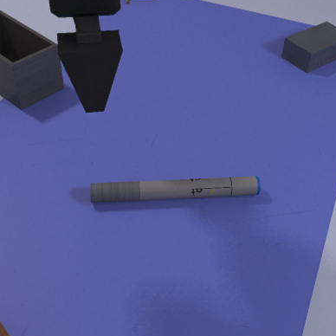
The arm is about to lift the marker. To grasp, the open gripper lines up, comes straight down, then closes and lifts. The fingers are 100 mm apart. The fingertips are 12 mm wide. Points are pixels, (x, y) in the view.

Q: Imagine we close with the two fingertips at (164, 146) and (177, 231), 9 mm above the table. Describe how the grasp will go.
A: It's held firmly, and lifts cleanly.
